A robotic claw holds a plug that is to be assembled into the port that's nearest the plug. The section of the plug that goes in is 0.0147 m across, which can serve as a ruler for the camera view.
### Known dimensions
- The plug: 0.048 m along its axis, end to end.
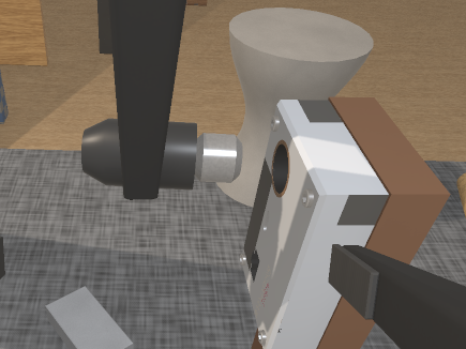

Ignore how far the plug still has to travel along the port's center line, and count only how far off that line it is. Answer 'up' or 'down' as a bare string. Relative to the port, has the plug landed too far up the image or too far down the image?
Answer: up

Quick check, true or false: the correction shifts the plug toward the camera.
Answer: False

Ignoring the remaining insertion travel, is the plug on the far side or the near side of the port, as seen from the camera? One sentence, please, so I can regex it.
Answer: It is on the near side.

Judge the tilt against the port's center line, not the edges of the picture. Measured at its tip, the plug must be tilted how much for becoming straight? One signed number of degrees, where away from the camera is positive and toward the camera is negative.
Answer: +4.8°

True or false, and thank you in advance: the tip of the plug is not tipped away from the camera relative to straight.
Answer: True

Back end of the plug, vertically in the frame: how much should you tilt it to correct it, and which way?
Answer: 2.7°, down

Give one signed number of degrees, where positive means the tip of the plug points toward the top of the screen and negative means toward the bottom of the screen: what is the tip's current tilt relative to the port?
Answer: -2.7
